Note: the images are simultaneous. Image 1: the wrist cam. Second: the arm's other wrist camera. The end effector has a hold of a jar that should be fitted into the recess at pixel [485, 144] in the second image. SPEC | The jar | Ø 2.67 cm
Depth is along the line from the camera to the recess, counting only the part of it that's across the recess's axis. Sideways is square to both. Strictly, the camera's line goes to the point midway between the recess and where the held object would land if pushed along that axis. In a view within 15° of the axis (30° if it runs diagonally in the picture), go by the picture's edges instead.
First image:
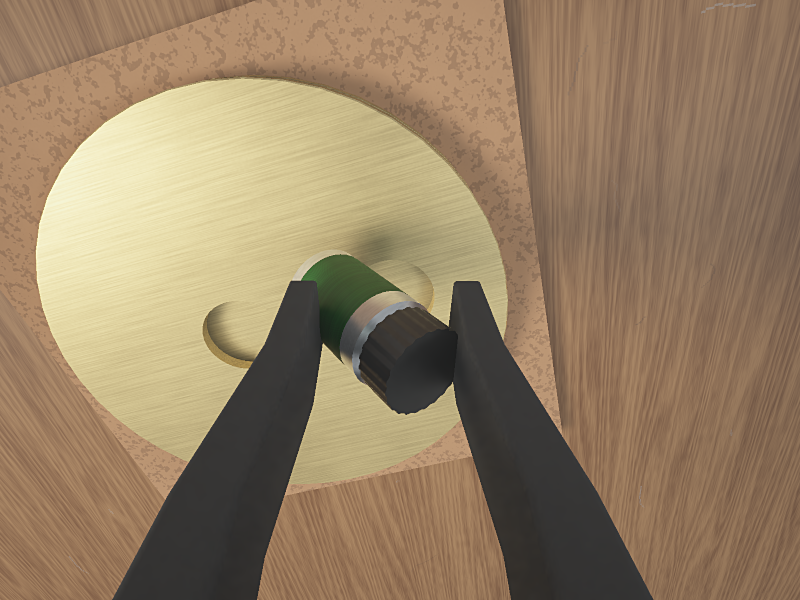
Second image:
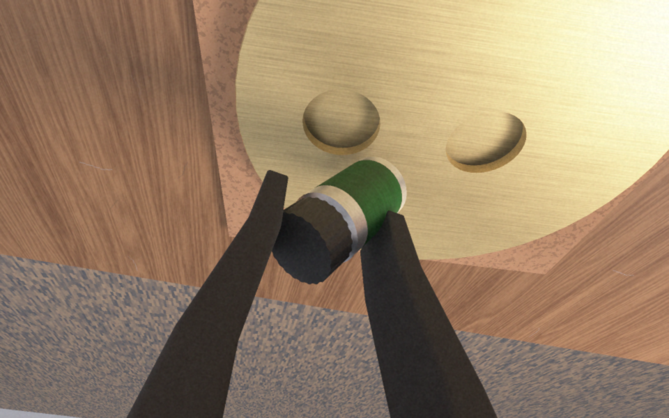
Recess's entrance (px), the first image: (243, 336)
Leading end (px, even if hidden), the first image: (323, 285)
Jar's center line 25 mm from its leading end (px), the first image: (364, 320)
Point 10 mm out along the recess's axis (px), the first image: (236, 351)
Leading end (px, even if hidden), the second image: (378, 185)
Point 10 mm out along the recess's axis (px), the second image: (490, 160)
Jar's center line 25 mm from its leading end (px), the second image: (346, 210)
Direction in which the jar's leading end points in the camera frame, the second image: [0.55, -0.41, 0.72]
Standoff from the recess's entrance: 13 mm
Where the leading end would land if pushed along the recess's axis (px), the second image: (378, 164)
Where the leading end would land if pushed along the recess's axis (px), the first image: (328, 268)
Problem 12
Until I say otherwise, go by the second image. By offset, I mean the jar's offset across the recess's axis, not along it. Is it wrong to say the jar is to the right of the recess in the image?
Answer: Yes
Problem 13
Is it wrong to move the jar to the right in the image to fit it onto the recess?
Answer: No
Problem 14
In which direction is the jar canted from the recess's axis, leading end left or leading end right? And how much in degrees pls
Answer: 23 degrees right
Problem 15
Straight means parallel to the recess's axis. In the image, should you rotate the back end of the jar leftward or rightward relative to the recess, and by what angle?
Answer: Rightward, 23°
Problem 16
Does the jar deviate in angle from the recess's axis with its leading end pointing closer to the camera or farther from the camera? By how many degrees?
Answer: 26 degrees farther
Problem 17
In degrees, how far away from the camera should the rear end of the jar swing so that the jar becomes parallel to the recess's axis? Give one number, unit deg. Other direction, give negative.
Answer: +26
